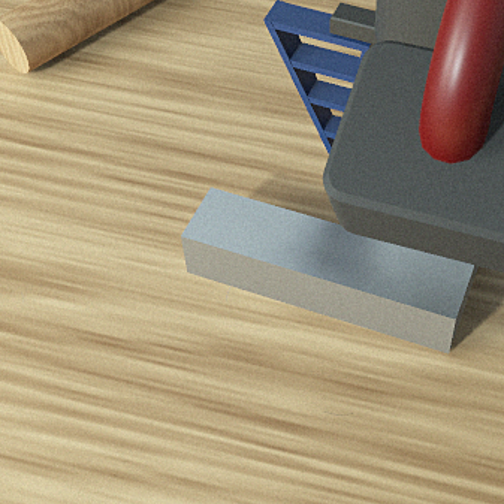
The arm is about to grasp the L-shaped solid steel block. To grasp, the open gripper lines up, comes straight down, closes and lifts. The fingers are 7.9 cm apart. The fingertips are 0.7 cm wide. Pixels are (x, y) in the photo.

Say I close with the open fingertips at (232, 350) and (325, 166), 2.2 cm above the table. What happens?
The fingers miss it, and close on air.
